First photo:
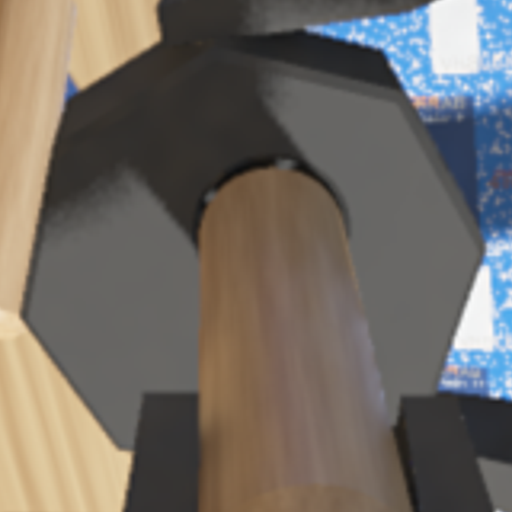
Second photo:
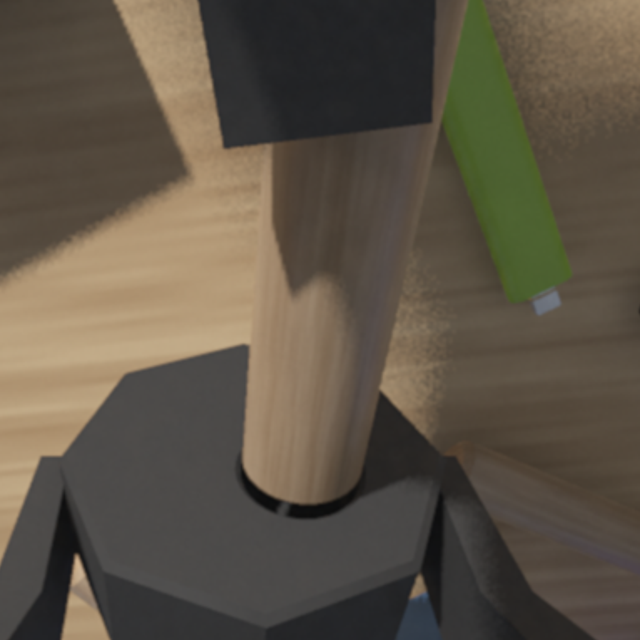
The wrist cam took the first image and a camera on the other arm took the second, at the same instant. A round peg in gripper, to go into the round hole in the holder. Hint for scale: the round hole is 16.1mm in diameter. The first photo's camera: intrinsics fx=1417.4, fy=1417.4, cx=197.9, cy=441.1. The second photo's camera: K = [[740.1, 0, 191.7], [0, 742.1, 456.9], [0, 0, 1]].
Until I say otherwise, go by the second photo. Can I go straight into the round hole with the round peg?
Yes. It's lined up and straight, so slide it straight in.
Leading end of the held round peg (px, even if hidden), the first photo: [271, 231]
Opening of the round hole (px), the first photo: [271, 231]
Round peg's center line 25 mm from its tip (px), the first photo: [281, 325]
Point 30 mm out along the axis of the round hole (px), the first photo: [284, 347]
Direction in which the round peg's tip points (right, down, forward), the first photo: [0.00, -0.49, 0.87]
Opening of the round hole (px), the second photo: [300, 470]
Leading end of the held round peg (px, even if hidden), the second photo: [300, 469]
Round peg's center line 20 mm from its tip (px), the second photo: [317, 348]
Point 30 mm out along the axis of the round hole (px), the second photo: [328, 272]
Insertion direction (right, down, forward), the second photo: [0.00, 0.71, 0.70]
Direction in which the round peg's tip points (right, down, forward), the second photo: [0.00, 0.71, 0.70]
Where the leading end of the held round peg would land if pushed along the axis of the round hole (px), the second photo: [300, 470]
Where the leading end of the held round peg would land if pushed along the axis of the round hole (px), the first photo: [271, 231]
